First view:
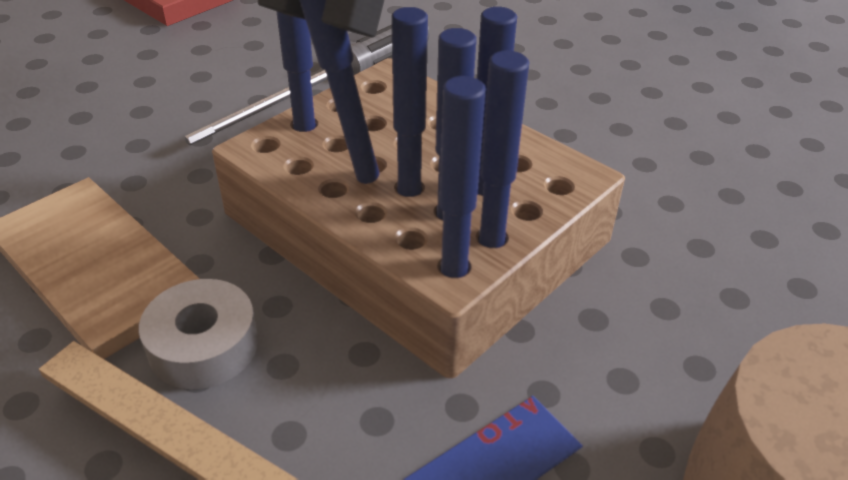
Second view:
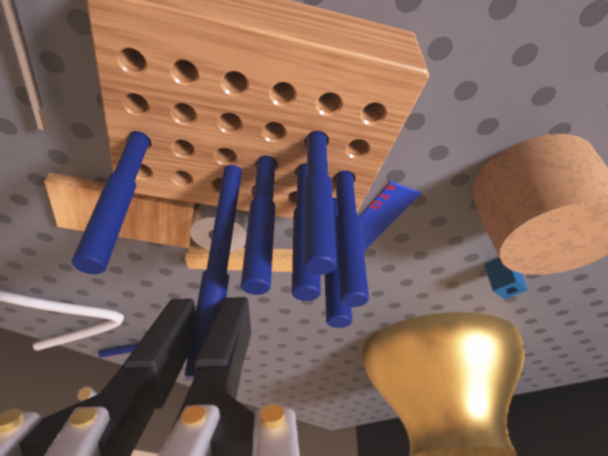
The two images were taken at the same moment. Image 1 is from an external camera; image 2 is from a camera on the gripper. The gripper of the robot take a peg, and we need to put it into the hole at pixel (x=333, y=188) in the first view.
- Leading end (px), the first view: (367, 175)
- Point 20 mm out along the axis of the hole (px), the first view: (328, 130)
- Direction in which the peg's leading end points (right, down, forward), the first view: [0.13, 0.62, 0.78]
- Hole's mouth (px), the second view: (221, 185)
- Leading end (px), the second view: (232, 170)
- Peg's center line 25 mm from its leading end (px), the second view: (223, 228)
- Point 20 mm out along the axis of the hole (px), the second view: (214, 224)
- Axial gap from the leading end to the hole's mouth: 0.9 mm
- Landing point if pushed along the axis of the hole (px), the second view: (233, 168)
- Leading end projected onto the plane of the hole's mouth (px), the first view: (367, 177)

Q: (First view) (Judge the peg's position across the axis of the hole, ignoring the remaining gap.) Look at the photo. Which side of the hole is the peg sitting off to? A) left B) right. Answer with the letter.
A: B

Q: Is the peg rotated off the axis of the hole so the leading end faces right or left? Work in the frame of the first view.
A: Right

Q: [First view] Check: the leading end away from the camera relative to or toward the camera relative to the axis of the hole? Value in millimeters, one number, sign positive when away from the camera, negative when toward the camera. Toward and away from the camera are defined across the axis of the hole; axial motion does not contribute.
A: 4.1

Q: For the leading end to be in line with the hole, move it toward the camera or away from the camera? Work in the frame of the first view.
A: Toward

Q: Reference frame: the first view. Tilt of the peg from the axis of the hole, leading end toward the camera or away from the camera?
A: Away
